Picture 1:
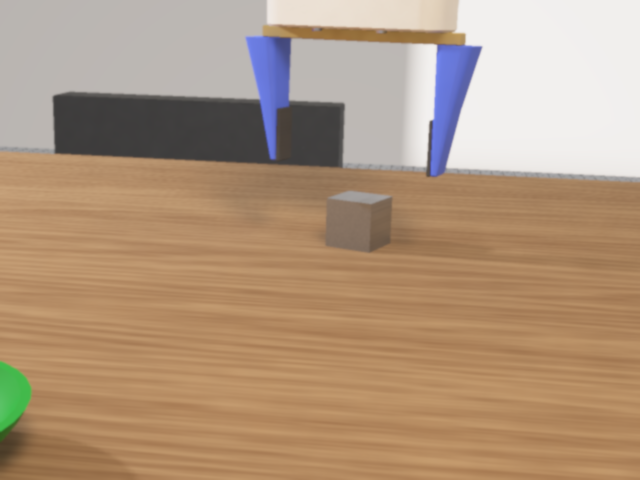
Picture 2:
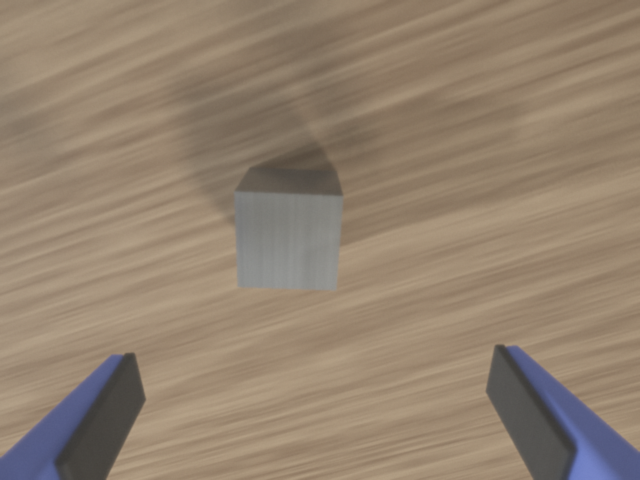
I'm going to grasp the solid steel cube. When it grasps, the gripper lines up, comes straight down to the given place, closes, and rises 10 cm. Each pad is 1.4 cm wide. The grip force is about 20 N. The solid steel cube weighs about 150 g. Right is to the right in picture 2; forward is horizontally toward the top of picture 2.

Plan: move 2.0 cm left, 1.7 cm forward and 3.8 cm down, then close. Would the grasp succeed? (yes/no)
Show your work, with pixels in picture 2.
Open fingertips: (112, 242) and (380, 237)
Their height above the table: 0.9 cm
Way in: clear.
The fingers overlap it by 1.7 cm from their tips.
Width at the pads: 2.6 cm
Once gripped, the pads press on it head-on.
Weight: about 150 g
Center of mass: (290, 225), 0.8 cm horizontally from the middle of where it's gripped
The pads can hold that.
Answer: yes

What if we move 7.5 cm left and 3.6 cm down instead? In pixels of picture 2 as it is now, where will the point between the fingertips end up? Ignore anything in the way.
(74, 294)

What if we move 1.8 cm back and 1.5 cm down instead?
(316, 384)

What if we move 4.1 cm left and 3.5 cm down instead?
(183, 295)
